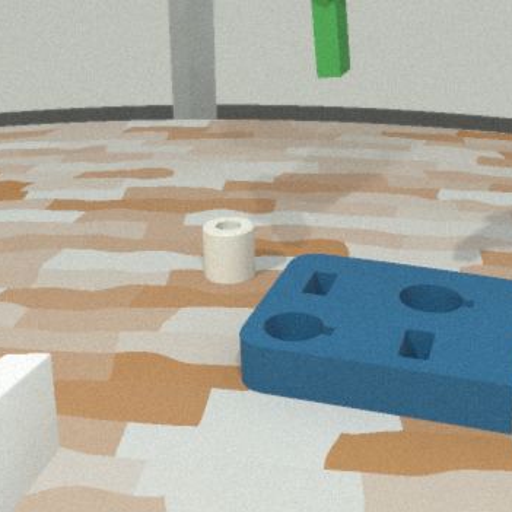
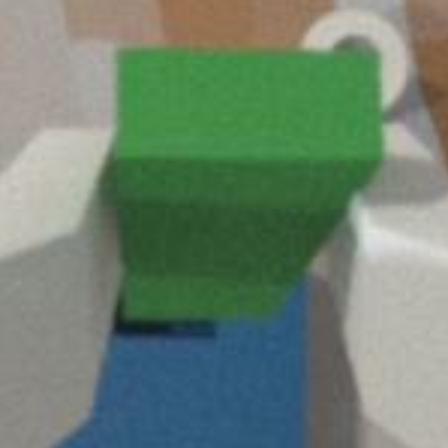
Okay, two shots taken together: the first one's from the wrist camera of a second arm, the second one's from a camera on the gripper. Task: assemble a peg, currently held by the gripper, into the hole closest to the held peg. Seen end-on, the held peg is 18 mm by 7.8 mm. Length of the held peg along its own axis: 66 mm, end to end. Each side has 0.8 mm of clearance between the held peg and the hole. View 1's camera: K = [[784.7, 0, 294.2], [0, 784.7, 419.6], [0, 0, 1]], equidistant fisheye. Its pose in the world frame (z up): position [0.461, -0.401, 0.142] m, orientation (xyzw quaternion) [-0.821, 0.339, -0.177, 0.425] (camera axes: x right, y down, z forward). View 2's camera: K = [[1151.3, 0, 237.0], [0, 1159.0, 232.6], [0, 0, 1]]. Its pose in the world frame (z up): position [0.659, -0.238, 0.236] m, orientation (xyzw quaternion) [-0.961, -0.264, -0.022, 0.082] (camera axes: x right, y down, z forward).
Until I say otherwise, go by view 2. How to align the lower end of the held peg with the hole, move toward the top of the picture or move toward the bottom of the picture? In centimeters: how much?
Up, 0.30 cm
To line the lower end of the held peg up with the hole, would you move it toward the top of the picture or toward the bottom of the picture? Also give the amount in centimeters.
Up, 0.30 cm
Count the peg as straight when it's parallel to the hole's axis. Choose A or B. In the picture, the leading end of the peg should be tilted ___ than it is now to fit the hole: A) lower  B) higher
B
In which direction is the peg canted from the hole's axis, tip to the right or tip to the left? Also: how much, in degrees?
0 degrees
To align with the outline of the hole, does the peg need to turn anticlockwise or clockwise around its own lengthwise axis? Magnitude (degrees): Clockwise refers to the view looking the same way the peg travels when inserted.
Clockwise, 2 degrees
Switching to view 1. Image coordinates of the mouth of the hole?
(320, 283)
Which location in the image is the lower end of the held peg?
(334, 73)
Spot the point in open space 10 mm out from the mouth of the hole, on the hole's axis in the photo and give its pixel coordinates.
(321, 258)
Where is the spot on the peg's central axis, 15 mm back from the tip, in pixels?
(331, 29)
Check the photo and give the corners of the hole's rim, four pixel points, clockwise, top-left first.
(315, 271), (338, 274), (326, 295), (301, 292)
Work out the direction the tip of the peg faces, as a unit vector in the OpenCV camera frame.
[0.08, 0.83, 0.56]
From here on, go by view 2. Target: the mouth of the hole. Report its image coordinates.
(165, 313)
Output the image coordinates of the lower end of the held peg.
(197, 287)
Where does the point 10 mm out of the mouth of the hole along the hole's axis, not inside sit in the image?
(166, 309)
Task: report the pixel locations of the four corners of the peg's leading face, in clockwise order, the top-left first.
(124, 256), (269, 256), (271, 318), (123, 319)
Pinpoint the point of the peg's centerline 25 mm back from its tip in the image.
(210, 241)
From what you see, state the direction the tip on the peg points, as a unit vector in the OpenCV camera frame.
[-0.09, 0.23, 0.97]
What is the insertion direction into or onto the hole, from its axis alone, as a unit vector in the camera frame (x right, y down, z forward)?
[-0.09, 0.15, 0.99]
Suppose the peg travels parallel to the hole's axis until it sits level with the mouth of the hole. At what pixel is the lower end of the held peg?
(176, 329)
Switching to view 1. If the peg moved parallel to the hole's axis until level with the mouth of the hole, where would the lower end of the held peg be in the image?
(329, 281)
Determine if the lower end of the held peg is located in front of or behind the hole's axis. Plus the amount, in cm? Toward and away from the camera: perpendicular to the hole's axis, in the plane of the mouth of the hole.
Behind, 0.15 cm
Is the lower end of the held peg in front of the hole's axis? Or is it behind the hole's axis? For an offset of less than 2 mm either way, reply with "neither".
neither
